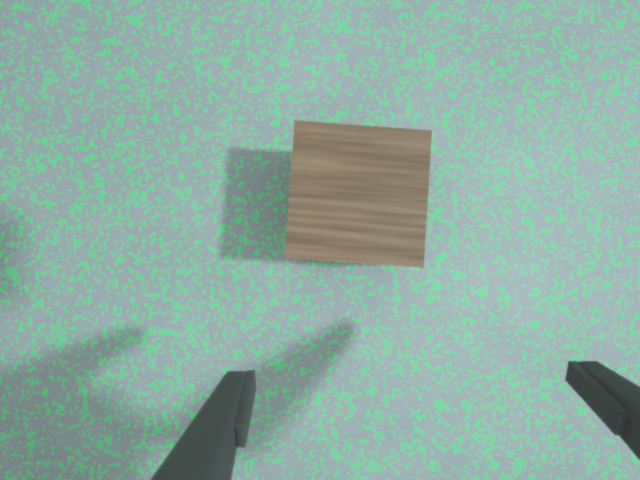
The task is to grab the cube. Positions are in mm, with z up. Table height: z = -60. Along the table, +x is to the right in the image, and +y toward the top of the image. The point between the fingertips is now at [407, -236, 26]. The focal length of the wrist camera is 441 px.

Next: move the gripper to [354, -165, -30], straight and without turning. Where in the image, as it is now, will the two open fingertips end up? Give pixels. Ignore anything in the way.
[139, 156] and [347, 152]

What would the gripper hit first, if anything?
The cube

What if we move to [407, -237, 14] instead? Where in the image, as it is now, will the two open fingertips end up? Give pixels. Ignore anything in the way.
[261, 370] and [541, 362]

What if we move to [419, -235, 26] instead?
[302, 377] and [611, 368]
